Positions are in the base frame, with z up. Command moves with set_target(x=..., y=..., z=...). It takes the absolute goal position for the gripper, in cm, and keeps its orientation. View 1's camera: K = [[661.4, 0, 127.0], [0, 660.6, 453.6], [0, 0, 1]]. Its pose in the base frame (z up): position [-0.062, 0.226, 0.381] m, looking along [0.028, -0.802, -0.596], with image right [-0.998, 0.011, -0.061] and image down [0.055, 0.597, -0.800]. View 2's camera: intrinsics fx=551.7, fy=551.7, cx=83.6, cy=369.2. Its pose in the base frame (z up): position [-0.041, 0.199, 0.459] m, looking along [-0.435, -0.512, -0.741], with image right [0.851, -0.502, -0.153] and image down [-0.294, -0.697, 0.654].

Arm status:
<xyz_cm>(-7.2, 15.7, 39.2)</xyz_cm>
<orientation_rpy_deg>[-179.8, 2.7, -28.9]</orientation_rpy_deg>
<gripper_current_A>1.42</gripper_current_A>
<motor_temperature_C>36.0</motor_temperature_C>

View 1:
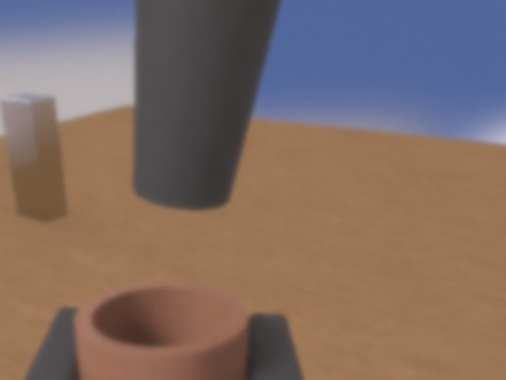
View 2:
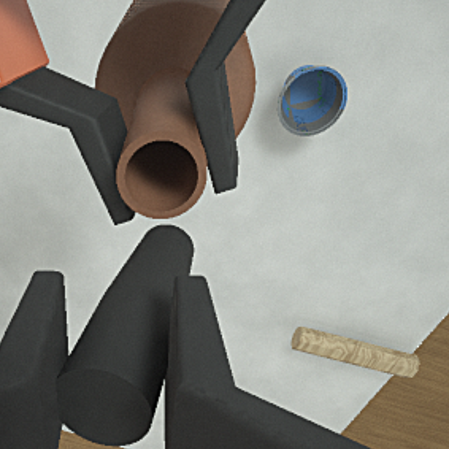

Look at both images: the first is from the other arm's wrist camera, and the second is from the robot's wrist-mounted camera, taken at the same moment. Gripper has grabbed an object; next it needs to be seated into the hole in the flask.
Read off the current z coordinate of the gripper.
39.2 cm

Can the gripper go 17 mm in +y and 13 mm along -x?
set_target(x=-8.5, y=17.4, z=39.2)

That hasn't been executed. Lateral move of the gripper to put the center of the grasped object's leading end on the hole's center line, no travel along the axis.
set_target(x=-6.9, y=16.7, z=39.2)
